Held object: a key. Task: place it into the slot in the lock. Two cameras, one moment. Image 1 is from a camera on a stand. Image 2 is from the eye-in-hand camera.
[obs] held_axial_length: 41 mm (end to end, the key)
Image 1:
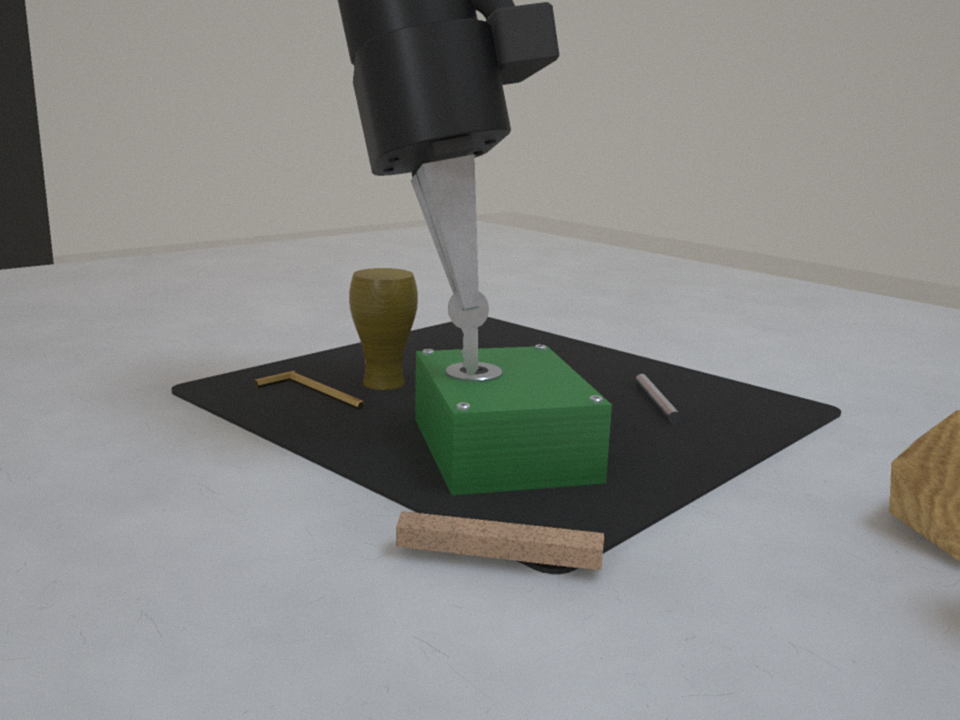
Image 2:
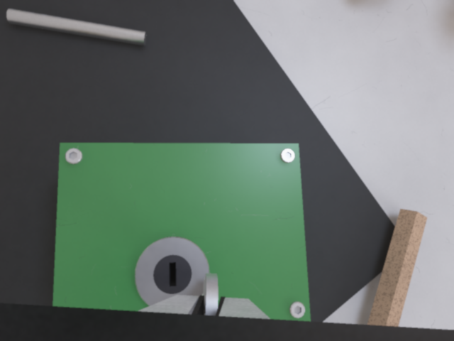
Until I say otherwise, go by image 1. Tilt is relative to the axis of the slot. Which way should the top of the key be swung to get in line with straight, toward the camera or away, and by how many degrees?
Toward the camera, 2.0°

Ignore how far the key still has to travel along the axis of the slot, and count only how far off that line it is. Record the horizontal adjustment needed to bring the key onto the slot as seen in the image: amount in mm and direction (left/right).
2.0 mm right

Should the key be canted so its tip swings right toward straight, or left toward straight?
Left

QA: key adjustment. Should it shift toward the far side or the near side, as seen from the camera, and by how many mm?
Far side, 13.0 mm

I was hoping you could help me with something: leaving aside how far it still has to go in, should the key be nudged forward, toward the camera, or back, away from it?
back

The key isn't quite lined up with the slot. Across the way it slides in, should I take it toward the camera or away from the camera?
away
